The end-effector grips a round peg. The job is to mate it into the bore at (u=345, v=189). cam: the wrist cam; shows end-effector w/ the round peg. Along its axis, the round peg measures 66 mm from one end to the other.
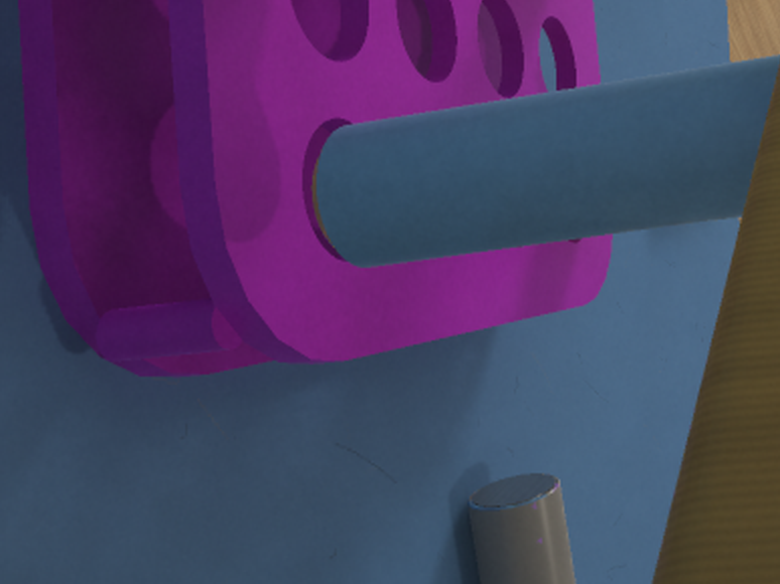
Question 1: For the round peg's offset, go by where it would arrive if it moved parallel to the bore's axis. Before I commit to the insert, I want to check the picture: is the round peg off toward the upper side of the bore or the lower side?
It's off toward the lower side in the picture.

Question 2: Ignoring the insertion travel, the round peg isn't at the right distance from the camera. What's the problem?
It's too close to the camera.

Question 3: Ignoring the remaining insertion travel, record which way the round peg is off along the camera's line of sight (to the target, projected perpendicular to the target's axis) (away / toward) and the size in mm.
Toward, 16 mm

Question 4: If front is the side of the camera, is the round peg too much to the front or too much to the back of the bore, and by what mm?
Too much to the front, 16 mm.
